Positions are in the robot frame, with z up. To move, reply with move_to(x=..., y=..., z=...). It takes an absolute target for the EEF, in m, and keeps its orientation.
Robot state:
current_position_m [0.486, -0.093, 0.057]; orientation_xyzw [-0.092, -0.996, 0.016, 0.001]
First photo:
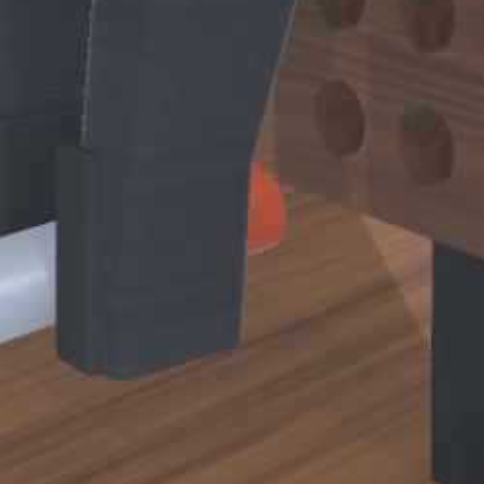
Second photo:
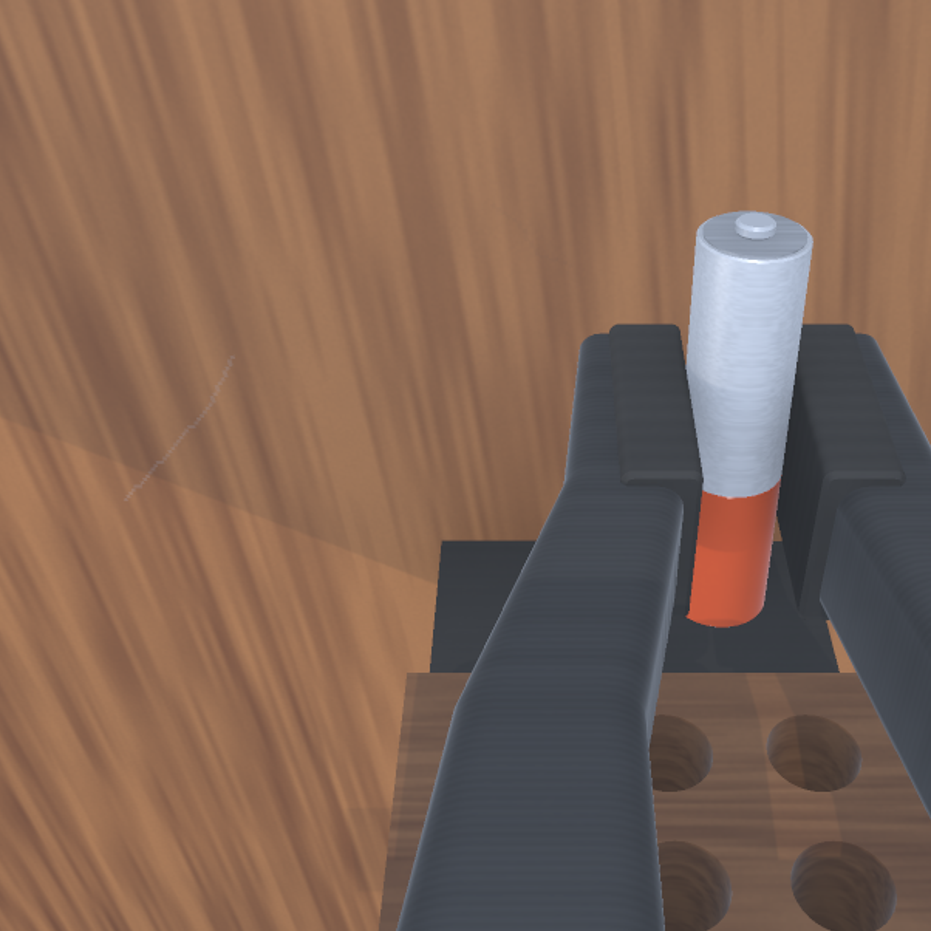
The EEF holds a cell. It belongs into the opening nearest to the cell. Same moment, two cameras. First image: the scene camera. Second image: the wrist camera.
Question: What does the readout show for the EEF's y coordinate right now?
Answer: -0.093 m
